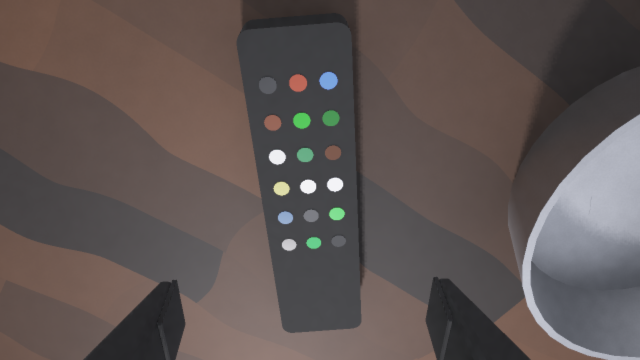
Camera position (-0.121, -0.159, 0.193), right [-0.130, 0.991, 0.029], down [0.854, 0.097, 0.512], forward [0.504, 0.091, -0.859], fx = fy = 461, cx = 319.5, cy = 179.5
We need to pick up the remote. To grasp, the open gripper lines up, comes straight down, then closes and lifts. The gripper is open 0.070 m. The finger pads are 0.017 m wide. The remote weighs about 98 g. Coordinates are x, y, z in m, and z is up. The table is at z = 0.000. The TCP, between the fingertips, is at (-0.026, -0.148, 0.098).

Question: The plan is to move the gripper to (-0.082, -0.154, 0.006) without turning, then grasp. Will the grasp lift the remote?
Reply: Yes.

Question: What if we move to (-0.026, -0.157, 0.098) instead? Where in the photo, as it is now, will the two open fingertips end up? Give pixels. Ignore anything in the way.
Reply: (150, 299) and (399, 296)
